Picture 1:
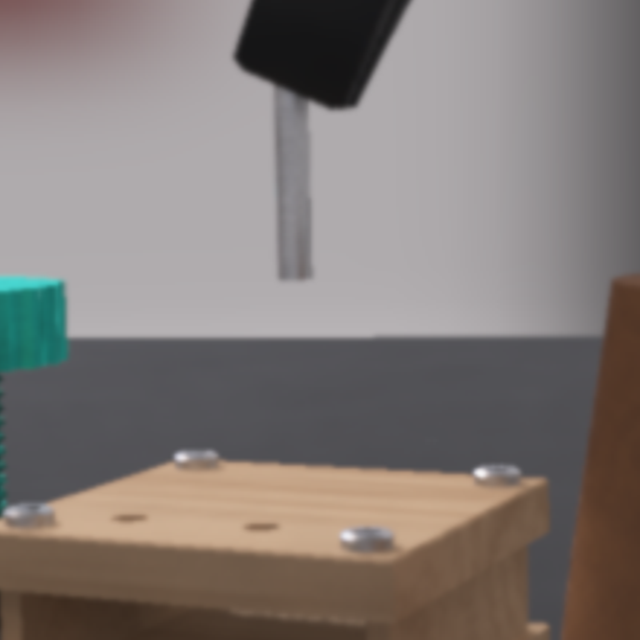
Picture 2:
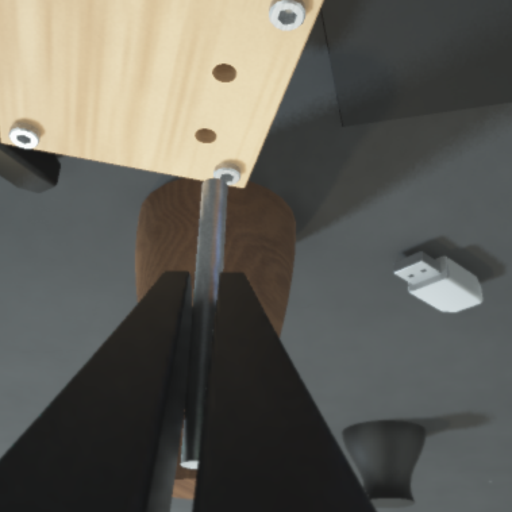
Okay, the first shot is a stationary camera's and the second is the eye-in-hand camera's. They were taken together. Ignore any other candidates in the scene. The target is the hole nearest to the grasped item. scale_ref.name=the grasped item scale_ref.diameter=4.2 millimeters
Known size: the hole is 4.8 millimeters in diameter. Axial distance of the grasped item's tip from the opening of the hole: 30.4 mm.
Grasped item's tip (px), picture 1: (294, 279)
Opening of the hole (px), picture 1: (261, 527)
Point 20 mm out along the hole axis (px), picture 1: (257, 364)
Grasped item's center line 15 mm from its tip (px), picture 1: (292, 153)
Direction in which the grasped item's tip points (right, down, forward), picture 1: [0.02, 0.99, 0.12]
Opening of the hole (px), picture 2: (224, 73)
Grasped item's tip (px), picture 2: (215, 185)
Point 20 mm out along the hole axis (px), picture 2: (219, 155)
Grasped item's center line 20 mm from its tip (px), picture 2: (207, 293)
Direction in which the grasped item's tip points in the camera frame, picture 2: [0.02, -0.89, 0.46]
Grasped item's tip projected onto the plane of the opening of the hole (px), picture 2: (223, 53)
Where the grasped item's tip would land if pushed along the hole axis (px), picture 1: (300, 527)
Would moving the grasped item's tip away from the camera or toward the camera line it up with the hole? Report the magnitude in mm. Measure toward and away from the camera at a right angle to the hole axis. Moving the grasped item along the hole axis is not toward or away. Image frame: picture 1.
Away, 1 mm
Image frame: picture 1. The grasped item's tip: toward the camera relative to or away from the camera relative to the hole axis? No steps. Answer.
Toward
